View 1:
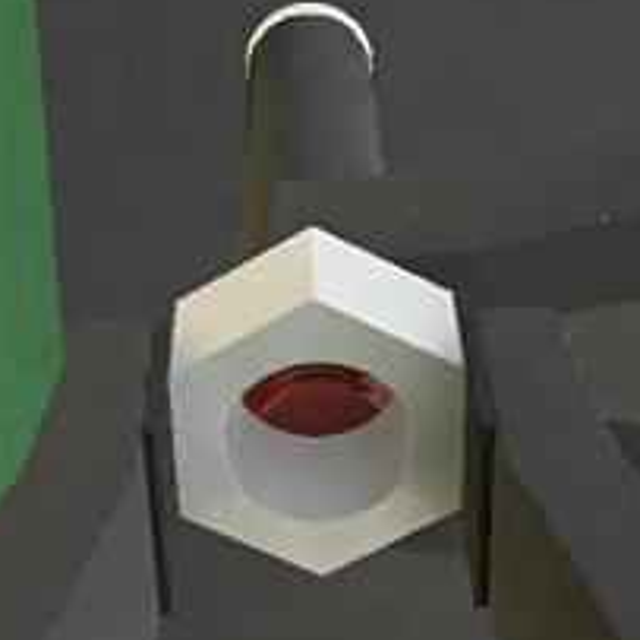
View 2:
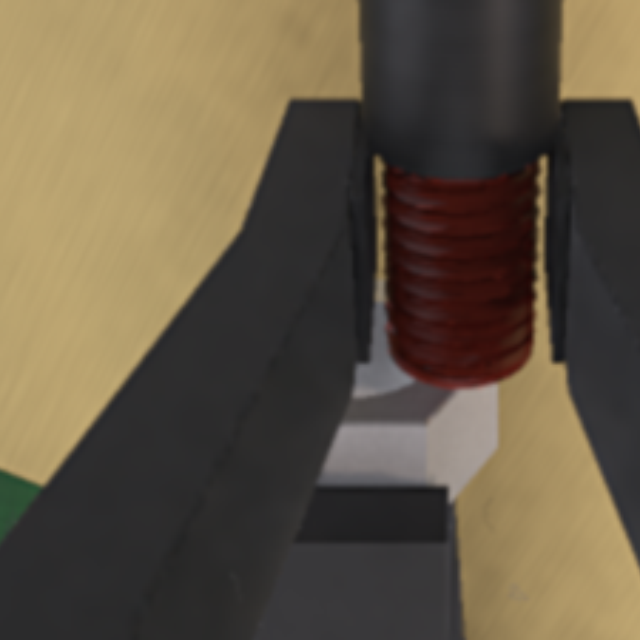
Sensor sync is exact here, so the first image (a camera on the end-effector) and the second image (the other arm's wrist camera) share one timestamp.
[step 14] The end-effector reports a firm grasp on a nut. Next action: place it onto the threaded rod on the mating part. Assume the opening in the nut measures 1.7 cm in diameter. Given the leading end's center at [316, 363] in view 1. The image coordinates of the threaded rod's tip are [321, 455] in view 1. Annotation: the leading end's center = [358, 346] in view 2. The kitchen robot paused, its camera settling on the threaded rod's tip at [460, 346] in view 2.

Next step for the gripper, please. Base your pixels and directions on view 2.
Move the nut 10.8 mm right and 0.8 mm to the near side. Then guide it straight on.
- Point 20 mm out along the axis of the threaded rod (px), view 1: [326, 585]
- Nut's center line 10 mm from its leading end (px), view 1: [317, 421]
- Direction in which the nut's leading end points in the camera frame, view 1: [0.01, -0.51, 0.86]
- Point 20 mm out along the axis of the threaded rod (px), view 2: [460, 493]
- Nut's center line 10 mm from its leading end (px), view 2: [361, 421]
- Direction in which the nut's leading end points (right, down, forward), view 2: [0.00, -0.88, -0.47]
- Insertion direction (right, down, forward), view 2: [0.00, -0.88, -0.47]
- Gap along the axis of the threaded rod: 0.2 mm
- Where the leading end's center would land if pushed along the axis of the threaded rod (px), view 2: [358, 345]
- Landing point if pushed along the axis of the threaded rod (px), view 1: [316, 362]
